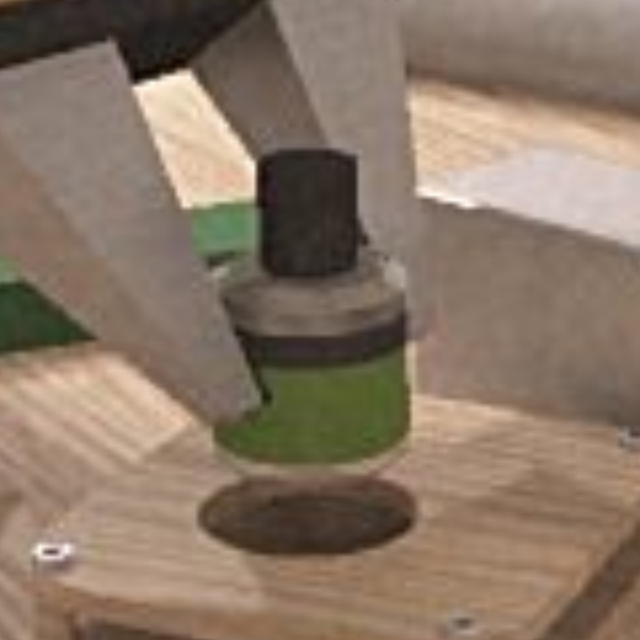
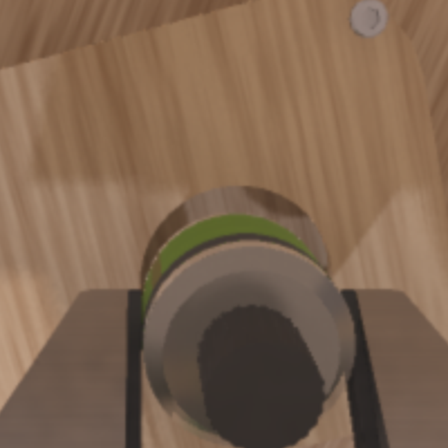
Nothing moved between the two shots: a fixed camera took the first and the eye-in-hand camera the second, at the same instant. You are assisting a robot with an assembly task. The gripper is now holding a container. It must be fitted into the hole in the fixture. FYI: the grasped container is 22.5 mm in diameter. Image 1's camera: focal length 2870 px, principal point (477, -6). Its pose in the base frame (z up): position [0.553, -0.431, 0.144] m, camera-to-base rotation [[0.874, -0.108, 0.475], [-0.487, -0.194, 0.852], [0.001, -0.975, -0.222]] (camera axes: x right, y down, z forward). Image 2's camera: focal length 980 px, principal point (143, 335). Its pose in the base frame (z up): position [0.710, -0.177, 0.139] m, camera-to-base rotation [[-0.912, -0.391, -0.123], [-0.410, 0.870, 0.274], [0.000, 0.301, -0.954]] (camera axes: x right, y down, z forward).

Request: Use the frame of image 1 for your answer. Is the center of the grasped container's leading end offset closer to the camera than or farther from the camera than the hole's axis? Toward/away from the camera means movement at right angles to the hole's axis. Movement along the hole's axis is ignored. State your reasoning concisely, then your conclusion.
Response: Image 1: leading end at (311, 458), hole at (309, 512)
Image 2: leading end at (231, 297), hole at (236, 281)
Let g be the gap along the axis, d the offset away from image 1's camera, and s the offset to the right in image 1
s ≈ 0.3 mm
In image 1 it looks 6.1 mm out along the axis: 0.92 g + 0.39 d = 6.1
In image 2 it looks -1.2 mm across the axis (right is positive): -0.94 d - 0.33 s = -1.2
Solving: g = 6.1 mm, d = 1.2 mm
Final answer: farther

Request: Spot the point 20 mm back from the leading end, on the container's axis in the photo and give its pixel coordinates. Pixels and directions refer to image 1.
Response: (308, 292)

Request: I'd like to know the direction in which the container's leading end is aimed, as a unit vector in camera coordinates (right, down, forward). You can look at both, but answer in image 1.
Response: [0.00, 0.97, 0.22]

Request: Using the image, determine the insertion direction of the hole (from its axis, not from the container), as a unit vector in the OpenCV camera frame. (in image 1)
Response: [0.00, 0.97, 0.22]

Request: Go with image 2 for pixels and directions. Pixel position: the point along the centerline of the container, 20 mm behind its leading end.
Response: (247, 346)

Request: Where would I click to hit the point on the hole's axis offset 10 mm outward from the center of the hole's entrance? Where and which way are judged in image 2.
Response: (243, 301)

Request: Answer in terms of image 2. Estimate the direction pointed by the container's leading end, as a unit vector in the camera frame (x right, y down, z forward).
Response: [0.00, -0.30, 0.95]

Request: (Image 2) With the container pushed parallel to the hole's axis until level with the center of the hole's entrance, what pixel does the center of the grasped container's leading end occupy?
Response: (227, 285)

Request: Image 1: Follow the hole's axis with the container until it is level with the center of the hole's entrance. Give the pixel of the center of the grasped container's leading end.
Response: (311, 508)
